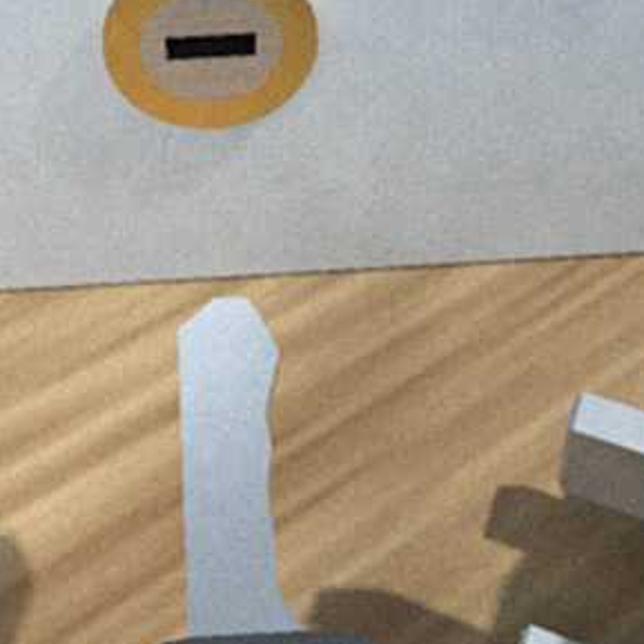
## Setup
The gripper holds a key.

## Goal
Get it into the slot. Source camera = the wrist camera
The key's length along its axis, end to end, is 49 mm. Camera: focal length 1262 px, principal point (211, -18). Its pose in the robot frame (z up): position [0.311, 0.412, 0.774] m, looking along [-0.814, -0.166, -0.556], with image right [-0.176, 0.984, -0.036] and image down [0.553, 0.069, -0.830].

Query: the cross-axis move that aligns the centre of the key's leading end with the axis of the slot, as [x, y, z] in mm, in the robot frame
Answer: [0.0, -0.1, 3.1]

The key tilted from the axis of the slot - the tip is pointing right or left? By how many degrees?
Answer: 0°

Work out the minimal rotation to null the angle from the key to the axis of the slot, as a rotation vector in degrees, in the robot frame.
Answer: [1, -2, 0]

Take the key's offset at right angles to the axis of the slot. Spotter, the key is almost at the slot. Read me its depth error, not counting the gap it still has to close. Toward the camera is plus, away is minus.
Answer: -3.1 mm

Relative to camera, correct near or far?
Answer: Near

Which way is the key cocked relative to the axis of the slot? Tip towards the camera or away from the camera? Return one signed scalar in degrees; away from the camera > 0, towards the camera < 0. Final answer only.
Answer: -3

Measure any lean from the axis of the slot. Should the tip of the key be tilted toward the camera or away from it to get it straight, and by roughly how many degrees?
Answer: Away from the camera, 3°

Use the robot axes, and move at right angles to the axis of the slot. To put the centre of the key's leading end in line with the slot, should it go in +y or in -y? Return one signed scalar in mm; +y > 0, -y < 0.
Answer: -0.1
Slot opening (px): (210, 46)
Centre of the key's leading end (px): (230, 307)
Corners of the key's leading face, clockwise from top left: (214, 298), (246, 297), (246, 316), (214, 318)
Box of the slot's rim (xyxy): [164, 31, 256, 60]
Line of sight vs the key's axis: 51°
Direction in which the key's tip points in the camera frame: [-0.05, -0.59, 0.81]
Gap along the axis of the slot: 33.0 mm
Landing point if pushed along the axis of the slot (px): (212, 69)
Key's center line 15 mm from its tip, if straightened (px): (242, 461)
